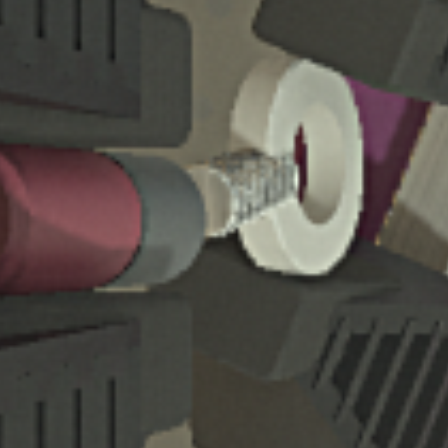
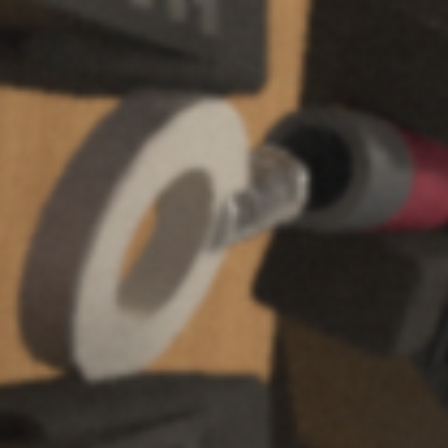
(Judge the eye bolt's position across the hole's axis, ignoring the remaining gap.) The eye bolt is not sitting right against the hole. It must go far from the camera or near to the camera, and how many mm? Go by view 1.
Far from the camera, by 0.7 mm.
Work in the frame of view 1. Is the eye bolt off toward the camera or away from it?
toward
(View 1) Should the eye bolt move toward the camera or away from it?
away
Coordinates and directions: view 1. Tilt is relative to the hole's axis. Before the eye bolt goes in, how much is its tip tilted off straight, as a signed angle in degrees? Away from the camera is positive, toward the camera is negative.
+3°
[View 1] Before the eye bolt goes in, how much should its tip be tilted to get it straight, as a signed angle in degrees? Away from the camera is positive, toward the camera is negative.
-3°
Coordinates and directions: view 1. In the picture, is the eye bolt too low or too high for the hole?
It's too high in the picture.
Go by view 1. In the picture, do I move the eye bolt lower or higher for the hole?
Move it lower in the picture.
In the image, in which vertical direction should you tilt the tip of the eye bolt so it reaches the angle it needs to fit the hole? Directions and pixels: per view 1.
Up
